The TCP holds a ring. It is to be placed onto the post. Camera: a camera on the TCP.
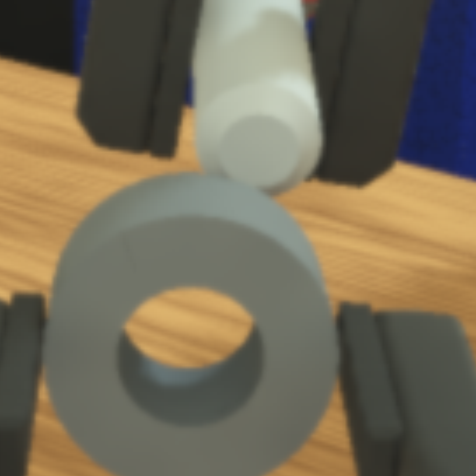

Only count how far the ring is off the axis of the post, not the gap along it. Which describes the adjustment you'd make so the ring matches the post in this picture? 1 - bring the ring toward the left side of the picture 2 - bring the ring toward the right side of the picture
2
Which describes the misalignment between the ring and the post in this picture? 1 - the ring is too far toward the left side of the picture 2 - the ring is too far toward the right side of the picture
1
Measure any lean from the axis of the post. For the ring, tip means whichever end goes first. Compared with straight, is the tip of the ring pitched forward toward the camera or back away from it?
The tip is pitched back away from the camera.
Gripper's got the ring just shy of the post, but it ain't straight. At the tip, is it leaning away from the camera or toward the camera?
Away
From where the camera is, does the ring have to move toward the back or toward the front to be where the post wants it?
front
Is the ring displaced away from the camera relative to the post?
Yes
